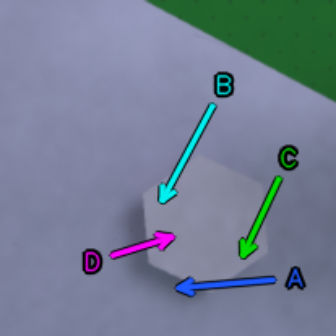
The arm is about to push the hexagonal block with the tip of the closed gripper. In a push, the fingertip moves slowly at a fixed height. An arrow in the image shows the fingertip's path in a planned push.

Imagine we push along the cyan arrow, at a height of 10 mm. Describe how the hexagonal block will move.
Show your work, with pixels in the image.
The push goes from [212, 105] to [162, 200].
In the image, it goes mostly down.
The center of mass is at [204, 225].
The push's line passes left of the center of mass.
Pushing down, left of the center of mass, turns it counterclockwise.
Answer: It slides, and turns counterclockwise by about 30° (seen from above).
